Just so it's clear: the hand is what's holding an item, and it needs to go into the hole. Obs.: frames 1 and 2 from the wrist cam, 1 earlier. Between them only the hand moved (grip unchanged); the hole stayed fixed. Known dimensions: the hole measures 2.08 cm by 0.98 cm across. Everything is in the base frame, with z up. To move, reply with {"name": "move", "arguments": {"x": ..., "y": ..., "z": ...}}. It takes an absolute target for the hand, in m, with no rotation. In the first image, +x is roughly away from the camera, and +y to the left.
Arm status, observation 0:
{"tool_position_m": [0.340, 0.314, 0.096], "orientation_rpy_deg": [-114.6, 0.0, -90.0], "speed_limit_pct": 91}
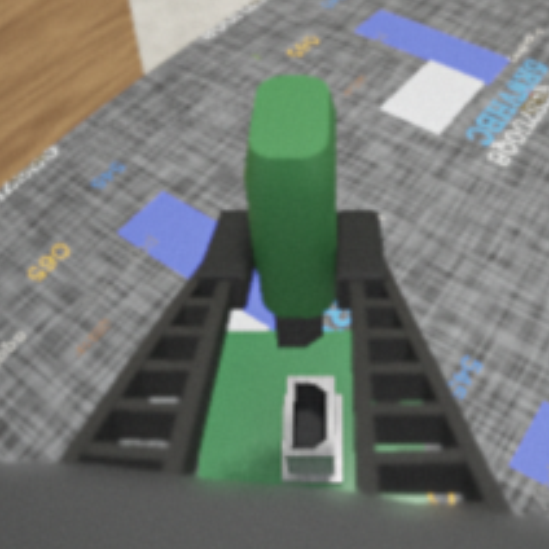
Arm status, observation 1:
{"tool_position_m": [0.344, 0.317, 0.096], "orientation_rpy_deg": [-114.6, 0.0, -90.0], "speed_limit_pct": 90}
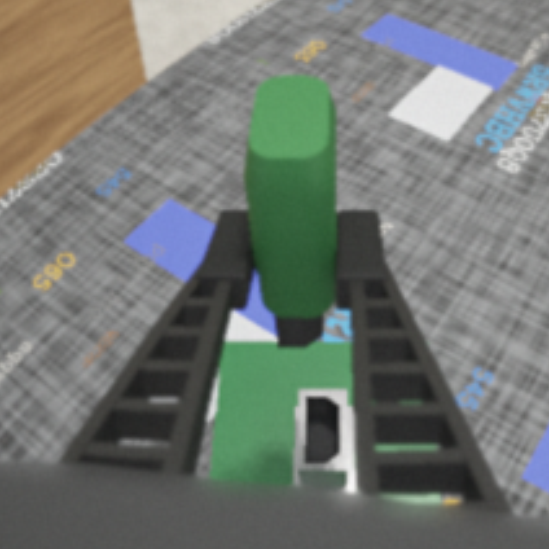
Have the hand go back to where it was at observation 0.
{"name": "move", "arguments": {"x": 0.340, "y": 0.314, "z": 0.096}}
